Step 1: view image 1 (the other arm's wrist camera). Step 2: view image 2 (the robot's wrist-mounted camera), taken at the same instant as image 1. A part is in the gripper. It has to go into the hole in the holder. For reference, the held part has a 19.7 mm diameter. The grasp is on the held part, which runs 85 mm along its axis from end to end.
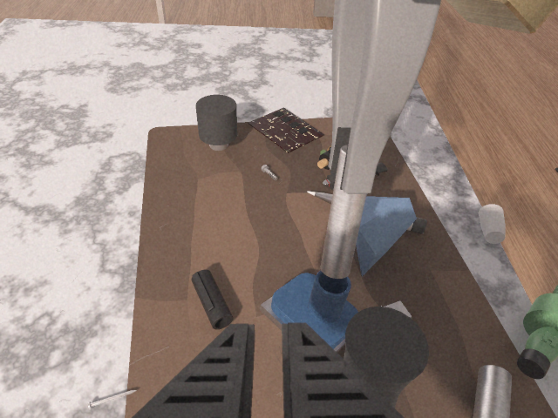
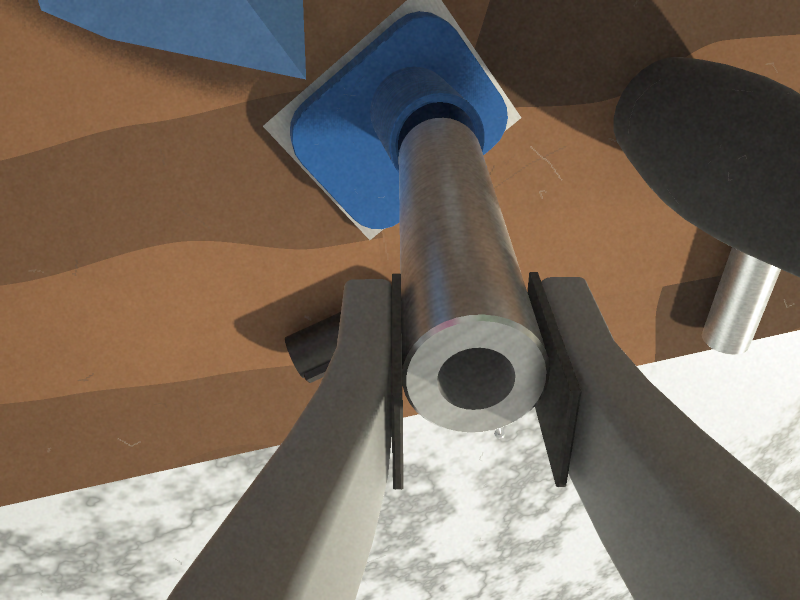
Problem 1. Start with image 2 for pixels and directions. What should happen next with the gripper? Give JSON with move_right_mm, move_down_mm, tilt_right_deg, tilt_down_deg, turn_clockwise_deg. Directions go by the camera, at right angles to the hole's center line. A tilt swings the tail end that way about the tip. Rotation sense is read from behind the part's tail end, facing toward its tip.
{"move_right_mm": 1.9, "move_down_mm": -0.6, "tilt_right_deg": 11, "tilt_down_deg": -1, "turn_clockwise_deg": 0}
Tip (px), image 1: [335, 269]
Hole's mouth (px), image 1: [333, 281]
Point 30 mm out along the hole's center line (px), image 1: [343, 250]
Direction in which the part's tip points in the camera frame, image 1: [-0.09, 0.87, 0.49]
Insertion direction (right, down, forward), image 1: [-0.13, 0.76, 0.63]
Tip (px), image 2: [440, 158]
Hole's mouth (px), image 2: [437, 143]
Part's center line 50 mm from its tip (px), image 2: [456, 257]
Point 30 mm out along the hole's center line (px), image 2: [471, 185]
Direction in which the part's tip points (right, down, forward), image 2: [-0.02, -0.52, 0.86]
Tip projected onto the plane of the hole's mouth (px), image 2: [430, 146]
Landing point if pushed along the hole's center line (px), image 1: [332, 279]
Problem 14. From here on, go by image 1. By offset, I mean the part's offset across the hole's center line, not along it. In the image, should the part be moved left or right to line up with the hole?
Right
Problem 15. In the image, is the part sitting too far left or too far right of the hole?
Left
